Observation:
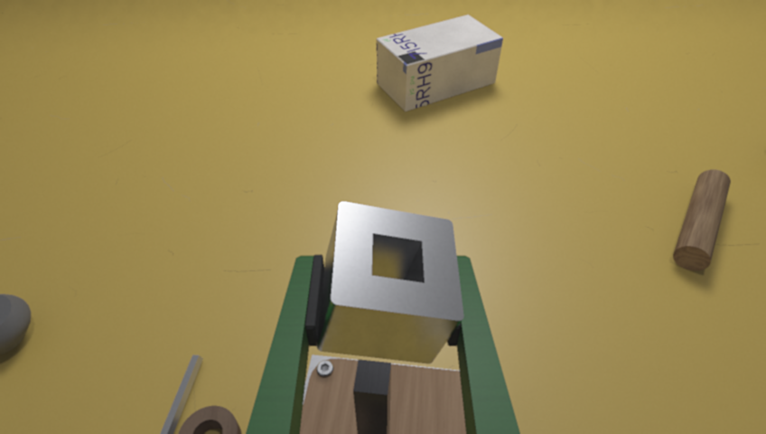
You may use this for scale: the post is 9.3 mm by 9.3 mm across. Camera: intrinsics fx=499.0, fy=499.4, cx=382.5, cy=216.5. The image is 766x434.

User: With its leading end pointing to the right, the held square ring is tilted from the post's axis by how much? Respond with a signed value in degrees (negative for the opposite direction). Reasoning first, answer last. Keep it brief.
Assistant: Leading end at (376, 306)
10 mm back along its center line: (387, 280)
If it were straight, that would be at (376, 278)
The difference has a component of 11.8 px to the right
At about 4.99 px/mm, that's 11.8 / 4.99 = 2.4 mm
Its rear end leans asin(2.4 / 10) = 14° that way, so its leading end points to the left
Answer: -14
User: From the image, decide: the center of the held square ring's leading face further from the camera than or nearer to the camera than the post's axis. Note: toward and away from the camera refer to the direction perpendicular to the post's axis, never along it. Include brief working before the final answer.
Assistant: Leading end at (376, 306), post at (372, 376)
Gap along the axis ≈ 38.3 mm
Pushed straight on, it lands at (378, 386)
Its miss has a component of 9.9 px nearer to the camera
Scale that way ≈ 3.49 px/mm
Offset = 9.9 / 3.49 = 2.8 mm
Answer: nearer
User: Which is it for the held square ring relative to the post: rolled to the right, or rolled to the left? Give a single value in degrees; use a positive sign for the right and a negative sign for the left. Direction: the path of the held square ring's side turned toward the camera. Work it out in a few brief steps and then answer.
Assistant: Across its leading end, its midline runs from (321, 299) to (429, 313)
Matched to the post, that would run from (322, 293) to (429, 319)
So it's rolled about 7° to the right
Answer: 7
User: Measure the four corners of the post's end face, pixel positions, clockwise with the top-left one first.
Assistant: (358, 359), (391, 362), (387, 394), (353, 391)
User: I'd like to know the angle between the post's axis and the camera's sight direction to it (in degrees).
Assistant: 26°
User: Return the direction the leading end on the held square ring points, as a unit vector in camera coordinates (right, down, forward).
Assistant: [-0.24, 0.65, 0.72]
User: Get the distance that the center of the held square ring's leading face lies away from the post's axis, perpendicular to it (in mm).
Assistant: 3.2 mm
